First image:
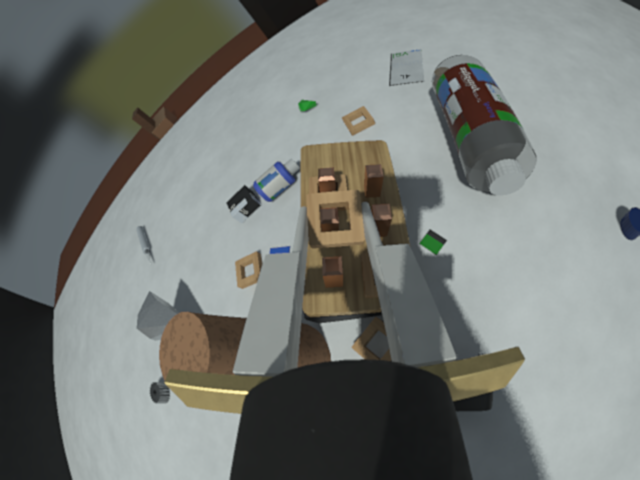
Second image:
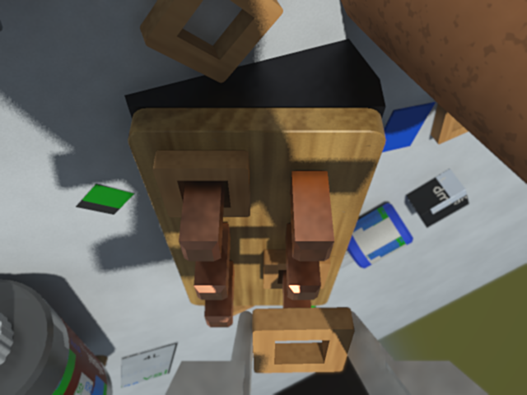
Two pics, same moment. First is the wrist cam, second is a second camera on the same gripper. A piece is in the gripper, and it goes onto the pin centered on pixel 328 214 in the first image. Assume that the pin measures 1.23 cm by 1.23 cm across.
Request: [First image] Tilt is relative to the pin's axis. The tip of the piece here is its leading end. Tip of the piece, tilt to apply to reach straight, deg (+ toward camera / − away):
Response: 11.1°
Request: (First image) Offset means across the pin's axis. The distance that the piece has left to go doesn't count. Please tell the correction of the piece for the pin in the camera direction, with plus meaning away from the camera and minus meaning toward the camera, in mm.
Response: +16.1 mm
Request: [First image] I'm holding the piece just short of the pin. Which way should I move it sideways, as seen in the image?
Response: Left.
